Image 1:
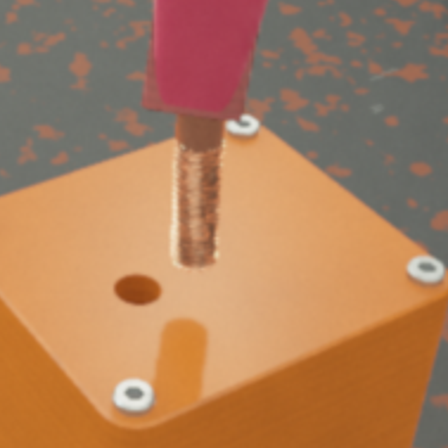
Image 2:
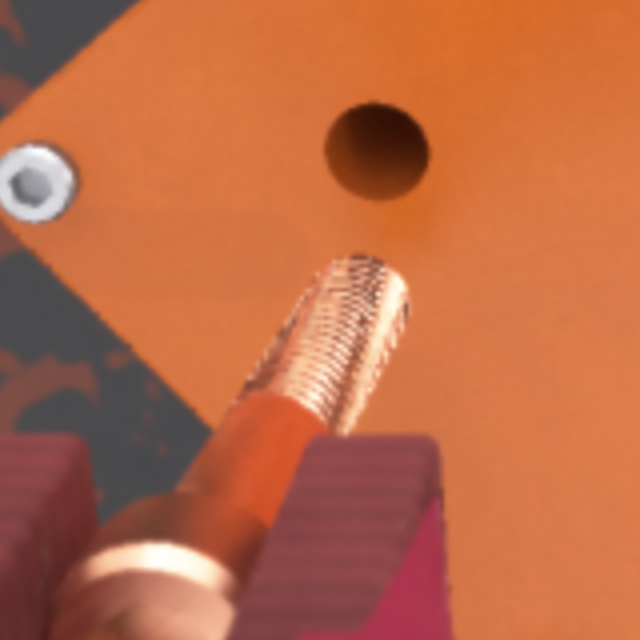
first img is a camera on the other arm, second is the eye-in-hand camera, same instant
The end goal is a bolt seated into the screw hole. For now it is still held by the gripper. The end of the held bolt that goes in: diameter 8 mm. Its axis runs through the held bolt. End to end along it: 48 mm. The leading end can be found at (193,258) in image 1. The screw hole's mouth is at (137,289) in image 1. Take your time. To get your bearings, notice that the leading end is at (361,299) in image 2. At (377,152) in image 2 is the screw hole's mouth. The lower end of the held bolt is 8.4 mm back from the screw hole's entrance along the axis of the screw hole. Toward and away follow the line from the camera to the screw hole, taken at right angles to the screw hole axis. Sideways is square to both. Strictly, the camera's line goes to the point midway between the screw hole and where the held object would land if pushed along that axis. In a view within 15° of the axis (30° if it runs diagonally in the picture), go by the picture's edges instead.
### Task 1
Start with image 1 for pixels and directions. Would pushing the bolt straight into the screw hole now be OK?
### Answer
Not yet. Swing the bolt's back end 2° right, pivoting on its leading end. Move the bolt 9.1 mm left. Then push it straight in.
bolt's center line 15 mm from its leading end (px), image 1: (197,187)
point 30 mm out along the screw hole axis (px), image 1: (148,148)
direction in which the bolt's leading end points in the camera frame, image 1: [0.02, 0.79, 0.62]
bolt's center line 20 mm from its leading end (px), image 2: (293,416)
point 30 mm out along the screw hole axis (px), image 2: (283,314)
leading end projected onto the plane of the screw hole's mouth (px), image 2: (382,256)
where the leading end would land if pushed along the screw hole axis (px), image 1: (189,295)
